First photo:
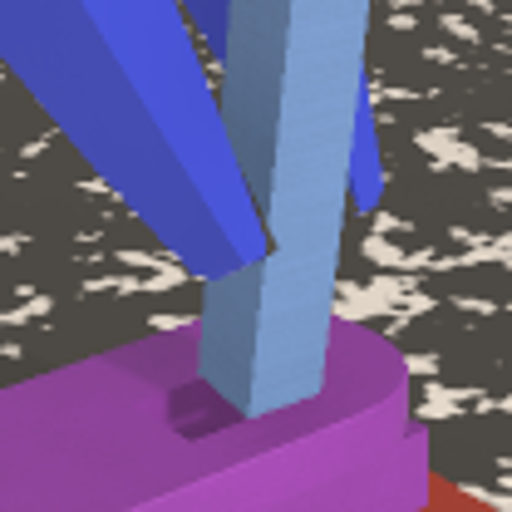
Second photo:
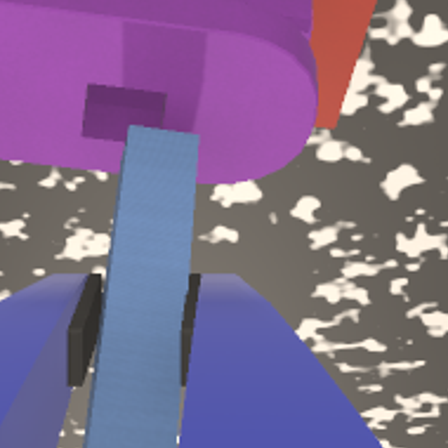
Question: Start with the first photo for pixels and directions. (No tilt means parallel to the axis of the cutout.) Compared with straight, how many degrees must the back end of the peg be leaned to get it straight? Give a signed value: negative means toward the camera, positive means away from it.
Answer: +7.5°

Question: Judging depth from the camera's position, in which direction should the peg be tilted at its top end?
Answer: Away from the camera's position

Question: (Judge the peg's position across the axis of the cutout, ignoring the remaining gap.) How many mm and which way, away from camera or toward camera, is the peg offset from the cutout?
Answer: 1.0 mm away from the camera.

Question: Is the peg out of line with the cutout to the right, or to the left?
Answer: right

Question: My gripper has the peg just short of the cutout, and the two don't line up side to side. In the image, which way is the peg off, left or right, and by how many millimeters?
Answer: Right, 7.6 mm

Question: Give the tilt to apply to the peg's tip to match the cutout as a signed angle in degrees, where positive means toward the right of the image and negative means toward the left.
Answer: +6.0°

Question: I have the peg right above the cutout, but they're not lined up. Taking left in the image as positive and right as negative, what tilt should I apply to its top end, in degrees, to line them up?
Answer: 6.0°

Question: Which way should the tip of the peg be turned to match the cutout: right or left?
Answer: Right

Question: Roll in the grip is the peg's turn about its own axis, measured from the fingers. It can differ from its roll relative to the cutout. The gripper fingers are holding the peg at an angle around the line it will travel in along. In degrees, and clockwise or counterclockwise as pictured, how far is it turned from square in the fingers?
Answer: 11.8 degrees, clockwise
